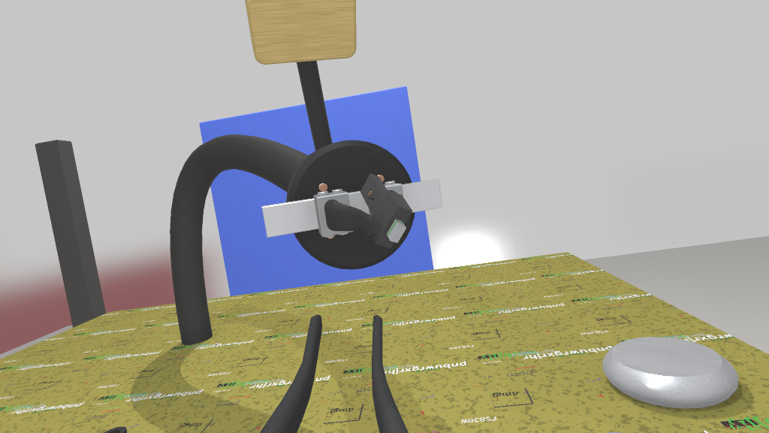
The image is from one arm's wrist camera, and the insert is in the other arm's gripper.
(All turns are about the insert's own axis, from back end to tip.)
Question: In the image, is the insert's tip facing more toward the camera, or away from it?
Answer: toward

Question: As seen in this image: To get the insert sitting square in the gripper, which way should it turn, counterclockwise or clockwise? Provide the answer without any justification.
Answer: counterclockwise

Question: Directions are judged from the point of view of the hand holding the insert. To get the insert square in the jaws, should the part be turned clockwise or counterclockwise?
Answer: clockwise
